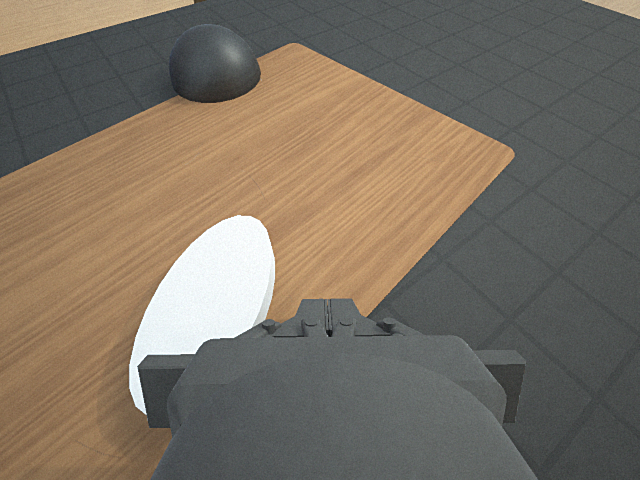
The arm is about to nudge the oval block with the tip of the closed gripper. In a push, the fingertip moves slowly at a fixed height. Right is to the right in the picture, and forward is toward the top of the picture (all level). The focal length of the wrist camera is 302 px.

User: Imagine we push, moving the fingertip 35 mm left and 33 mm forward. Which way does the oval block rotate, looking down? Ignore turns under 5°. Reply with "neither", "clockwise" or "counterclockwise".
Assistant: counterclockwise

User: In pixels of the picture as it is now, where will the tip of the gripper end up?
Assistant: [255, 245]

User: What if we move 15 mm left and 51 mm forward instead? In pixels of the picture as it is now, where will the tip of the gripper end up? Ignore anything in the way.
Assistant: [297, 215]

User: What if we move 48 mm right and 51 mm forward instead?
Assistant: [417, 215]

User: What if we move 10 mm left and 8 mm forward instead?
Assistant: [303, 291]

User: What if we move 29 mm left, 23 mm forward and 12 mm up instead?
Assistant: [262, 249]

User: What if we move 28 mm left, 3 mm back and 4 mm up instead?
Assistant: [261, 313]

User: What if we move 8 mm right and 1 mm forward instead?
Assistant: [345, 307]
